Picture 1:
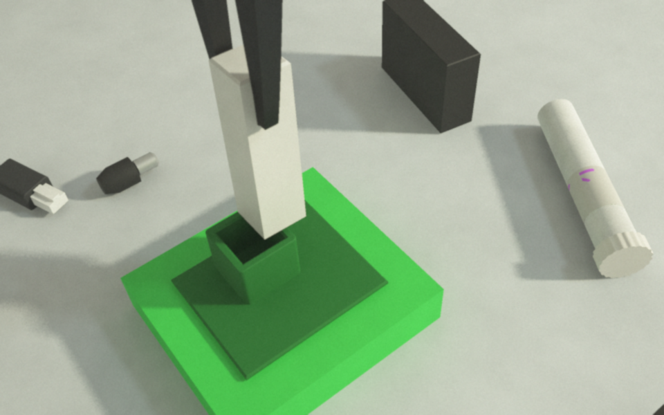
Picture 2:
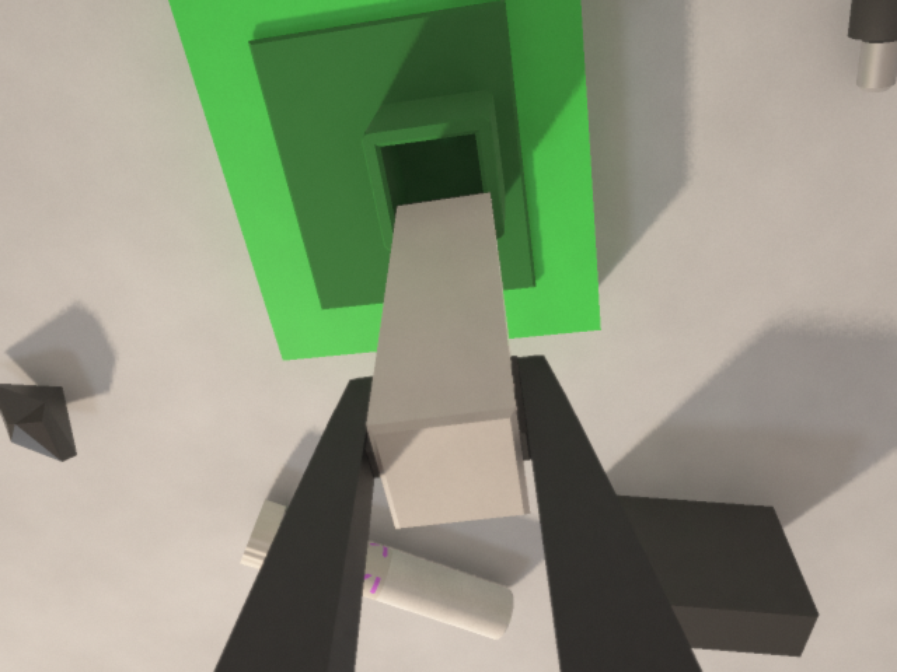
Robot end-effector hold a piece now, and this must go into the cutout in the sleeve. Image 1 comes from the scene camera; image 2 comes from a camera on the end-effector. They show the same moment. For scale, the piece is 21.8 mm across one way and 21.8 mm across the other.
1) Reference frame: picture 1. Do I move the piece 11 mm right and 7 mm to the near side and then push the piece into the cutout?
No. That move goes the wrong way. Swing the piece's back end 4° to the near side, pivoting on its tip. Shift the piece 11 mm left and 7 mm to the near side. Then guide it straight in.

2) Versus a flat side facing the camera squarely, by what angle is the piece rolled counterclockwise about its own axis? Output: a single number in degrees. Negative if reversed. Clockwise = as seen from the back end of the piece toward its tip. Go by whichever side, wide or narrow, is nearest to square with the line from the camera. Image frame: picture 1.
28
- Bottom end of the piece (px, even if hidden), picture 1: (271, 215)
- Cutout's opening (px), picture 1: (250, 234)
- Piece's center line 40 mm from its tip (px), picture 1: (261, 146)
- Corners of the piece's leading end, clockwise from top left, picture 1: (241, 213), (277, 193), (302, 217), (265, 238)
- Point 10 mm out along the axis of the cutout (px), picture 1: (247, 219)
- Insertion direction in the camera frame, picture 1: [0.05, 0.65, 0.76]
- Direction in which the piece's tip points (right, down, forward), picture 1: [0.04, 0.71, 0.70]
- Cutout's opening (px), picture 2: (434, 187)
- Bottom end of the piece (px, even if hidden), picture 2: (450, 239)
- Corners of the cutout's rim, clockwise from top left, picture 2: (379, 147), (475, 134), (487, 225), (397, 236)
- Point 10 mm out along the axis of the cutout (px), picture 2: (431, 203)
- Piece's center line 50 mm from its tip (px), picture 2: (451, 358)
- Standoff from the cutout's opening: 1 mm
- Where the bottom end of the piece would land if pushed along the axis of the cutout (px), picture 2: (451, 237)
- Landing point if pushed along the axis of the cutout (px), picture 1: (272, 217)

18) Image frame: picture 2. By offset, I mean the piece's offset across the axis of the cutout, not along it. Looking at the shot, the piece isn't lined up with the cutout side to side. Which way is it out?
Right

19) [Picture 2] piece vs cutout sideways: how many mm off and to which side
6 mm, right
